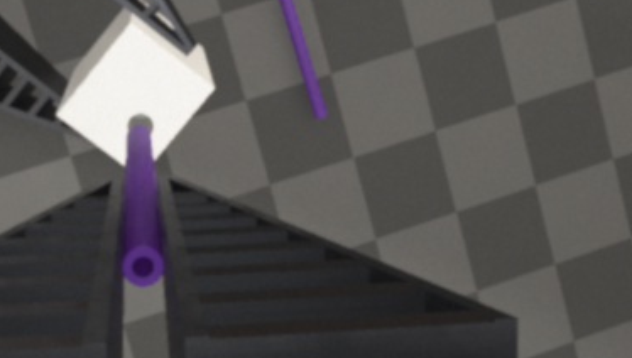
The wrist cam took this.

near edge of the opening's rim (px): (141, 113)

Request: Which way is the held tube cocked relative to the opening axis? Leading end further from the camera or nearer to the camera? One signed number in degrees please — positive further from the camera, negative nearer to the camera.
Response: 6

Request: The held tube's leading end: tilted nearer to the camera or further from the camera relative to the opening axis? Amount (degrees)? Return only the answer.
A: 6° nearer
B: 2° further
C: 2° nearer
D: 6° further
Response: D
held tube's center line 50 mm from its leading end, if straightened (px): (133, 240)
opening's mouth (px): (140, 126)

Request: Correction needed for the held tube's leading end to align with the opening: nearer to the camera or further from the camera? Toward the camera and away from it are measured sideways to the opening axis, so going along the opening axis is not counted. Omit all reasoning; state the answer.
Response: further

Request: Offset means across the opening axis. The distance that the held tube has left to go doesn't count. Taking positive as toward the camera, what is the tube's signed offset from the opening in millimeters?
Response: +2.7 mm
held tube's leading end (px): (138, 137)
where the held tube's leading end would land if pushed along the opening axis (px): (139, 116)
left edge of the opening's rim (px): (126, 125)

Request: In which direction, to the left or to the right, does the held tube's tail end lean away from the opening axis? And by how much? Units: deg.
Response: right, 1°

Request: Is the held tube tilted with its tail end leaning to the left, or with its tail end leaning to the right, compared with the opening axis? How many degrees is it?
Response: right, 1°
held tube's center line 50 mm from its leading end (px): (141, 214)
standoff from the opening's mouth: 14.9 mm
